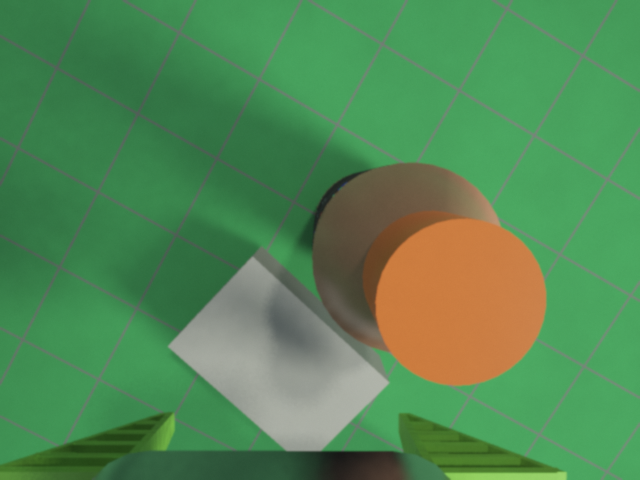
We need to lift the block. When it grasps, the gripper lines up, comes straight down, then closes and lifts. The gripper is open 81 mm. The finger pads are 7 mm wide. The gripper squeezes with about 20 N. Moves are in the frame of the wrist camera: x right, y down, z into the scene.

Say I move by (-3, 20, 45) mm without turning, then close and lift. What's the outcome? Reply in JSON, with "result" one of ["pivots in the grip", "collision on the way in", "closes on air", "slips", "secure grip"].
{"result": "slips"}

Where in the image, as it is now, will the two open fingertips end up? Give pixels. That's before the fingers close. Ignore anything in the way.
(198, 427) and (375, 427)

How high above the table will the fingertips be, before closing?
16 mm
